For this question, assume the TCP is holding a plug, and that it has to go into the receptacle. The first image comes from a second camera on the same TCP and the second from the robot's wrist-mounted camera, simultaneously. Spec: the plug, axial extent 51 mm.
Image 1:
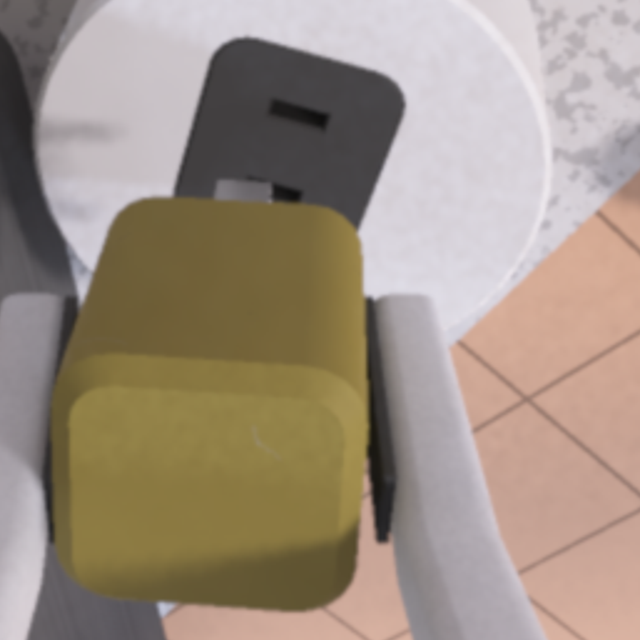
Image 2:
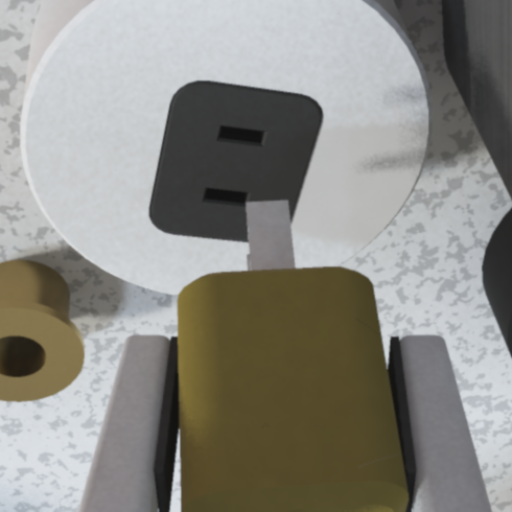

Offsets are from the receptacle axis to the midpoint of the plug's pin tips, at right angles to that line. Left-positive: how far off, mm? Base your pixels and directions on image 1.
3.5 mm

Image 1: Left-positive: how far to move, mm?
-3.5 mm

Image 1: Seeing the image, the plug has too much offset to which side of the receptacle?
The left

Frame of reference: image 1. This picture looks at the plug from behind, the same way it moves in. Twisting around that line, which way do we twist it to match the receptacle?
Clockwise.

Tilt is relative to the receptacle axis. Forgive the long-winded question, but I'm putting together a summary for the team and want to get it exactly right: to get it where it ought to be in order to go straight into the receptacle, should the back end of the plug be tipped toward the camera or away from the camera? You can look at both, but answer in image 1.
Away

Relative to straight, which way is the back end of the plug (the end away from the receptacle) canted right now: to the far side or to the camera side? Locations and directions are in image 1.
Camera side

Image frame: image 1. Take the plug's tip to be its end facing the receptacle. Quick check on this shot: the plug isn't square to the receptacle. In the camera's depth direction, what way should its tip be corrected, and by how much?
Toward the camera, 11°
